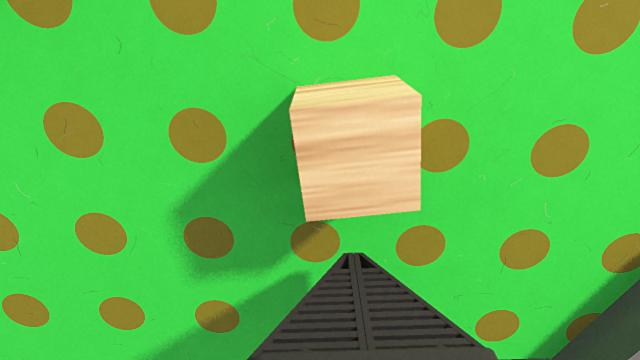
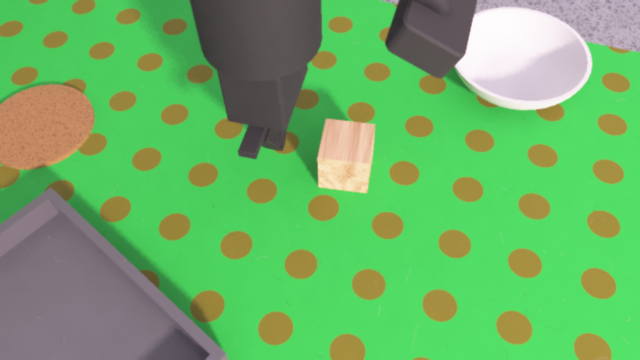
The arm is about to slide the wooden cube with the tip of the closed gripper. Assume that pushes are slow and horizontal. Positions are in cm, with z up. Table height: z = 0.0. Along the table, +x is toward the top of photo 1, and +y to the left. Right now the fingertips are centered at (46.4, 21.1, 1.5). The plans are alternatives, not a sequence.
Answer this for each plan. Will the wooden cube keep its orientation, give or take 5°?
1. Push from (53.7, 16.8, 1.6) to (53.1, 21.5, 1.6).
No.
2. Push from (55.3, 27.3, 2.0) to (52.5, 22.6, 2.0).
No.
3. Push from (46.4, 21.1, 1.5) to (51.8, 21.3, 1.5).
Yes.
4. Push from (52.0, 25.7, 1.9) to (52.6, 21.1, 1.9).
No.
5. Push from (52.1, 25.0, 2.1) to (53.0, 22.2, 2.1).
No.
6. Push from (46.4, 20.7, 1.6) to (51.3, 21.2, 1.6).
Yes.
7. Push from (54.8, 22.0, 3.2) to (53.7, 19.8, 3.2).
No.
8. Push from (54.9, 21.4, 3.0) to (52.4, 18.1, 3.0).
No.
